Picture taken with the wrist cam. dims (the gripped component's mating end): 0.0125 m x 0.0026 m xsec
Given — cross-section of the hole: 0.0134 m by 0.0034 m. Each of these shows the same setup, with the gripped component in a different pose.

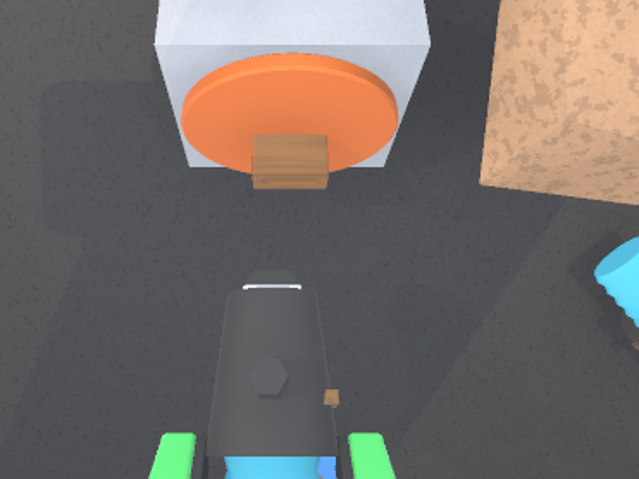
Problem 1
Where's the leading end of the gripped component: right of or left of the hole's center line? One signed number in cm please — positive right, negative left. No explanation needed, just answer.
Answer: -0.43
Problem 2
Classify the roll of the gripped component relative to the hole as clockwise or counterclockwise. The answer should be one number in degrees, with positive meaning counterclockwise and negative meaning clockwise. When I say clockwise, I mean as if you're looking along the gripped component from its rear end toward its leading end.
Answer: +2
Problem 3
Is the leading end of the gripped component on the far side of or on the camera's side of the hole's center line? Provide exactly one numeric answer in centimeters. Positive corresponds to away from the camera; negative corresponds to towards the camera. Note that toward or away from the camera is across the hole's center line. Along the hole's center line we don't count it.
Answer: -0.13
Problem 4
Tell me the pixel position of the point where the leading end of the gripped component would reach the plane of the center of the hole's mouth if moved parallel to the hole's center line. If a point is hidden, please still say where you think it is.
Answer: (272, 179)

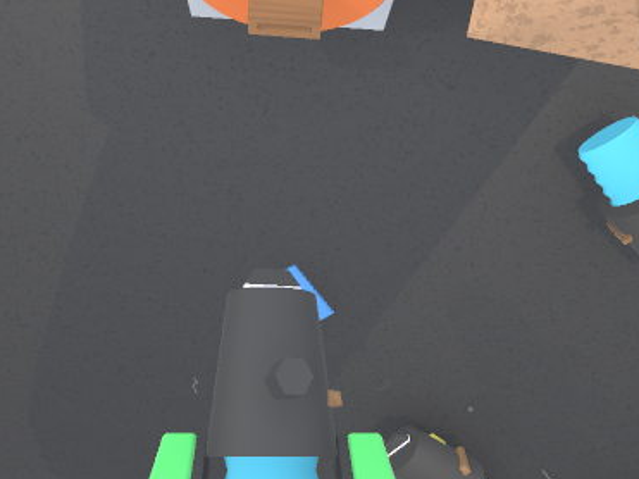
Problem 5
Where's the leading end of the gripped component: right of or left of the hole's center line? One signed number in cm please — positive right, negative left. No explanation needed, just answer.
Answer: +0.22
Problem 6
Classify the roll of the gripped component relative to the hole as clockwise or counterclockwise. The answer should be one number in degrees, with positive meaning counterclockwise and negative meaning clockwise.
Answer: -13
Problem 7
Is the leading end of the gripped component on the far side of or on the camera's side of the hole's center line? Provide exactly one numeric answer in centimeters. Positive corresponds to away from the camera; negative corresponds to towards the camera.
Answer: +0.46
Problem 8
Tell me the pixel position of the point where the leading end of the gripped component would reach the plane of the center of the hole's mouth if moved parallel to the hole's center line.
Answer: (292, 38)

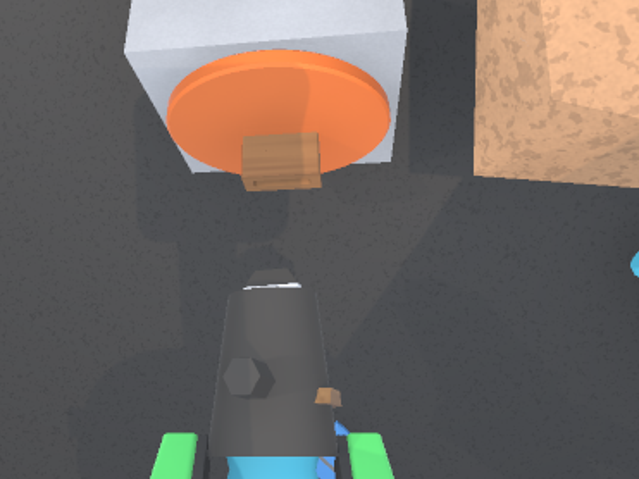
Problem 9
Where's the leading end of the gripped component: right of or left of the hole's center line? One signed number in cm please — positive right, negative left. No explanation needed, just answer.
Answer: -0.23
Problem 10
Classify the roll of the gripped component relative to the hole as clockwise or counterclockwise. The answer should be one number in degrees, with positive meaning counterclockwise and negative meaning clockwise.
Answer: +10
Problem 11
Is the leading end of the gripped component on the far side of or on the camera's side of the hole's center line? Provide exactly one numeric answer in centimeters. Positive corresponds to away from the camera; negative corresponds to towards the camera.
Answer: +0.25
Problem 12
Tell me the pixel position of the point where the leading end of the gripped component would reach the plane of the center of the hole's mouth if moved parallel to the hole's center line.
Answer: (272, 187)

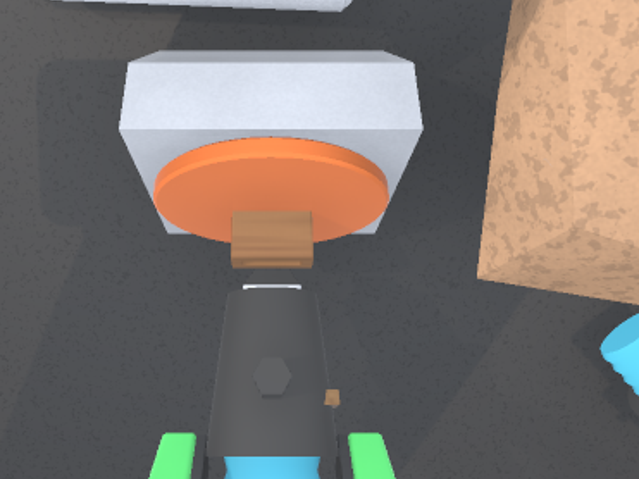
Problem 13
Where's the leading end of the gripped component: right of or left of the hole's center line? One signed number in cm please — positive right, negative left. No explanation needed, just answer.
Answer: 0.00
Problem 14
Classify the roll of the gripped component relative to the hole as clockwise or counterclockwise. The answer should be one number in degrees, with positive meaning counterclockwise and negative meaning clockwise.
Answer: 0
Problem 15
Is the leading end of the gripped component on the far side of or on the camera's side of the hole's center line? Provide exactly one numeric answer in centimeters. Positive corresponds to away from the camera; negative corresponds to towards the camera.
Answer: 0.00
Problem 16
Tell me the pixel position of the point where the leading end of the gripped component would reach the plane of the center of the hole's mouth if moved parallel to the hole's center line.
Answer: (272, 262)

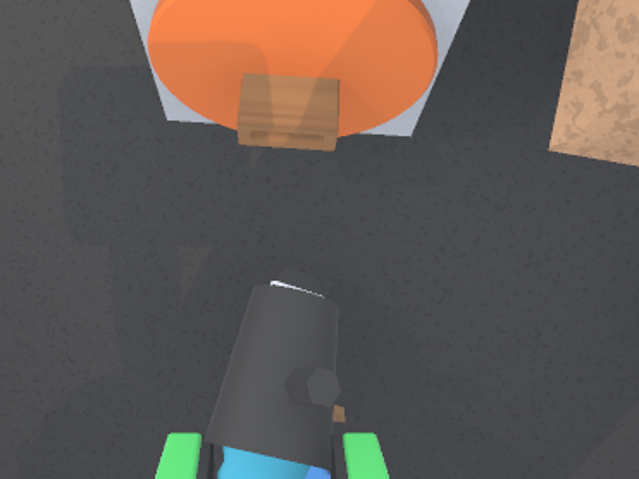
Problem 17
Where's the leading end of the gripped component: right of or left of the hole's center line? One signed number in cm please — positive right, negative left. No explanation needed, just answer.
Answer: +0.44
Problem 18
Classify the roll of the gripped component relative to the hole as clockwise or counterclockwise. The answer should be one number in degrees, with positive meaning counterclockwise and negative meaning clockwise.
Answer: -26
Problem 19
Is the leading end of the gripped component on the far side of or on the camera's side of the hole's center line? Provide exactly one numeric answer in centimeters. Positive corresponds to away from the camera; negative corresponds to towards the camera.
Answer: +3.34
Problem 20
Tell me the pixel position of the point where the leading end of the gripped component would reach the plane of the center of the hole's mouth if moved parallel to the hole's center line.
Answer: (304, 208)
